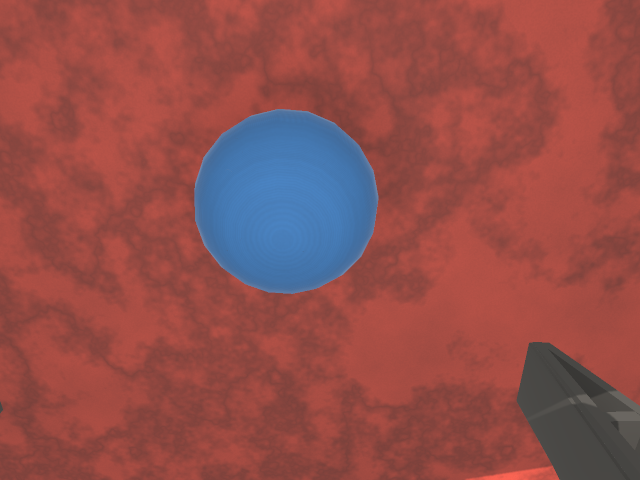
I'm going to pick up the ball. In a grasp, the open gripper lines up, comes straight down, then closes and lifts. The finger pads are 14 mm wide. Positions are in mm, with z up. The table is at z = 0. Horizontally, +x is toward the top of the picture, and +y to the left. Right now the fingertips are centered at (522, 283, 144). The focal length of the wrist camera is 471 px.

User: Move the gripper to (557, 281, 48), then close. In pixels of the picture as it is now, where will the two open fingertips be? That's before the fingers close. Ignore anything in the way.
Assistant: (137, 115) and (431, 113)

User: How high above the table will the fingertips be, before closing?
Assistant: 48 mm

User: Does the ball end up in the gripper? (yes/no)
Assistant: no

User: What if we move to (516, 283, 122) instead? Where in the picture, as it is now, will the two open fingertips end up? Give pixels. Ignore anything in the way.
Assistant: (56, 336) and (480, 330)

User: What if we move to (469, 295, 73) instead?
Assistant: (115, 364) and (388, 360)

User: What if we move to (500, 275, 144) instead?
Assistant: (58, 463) and (538, 453)
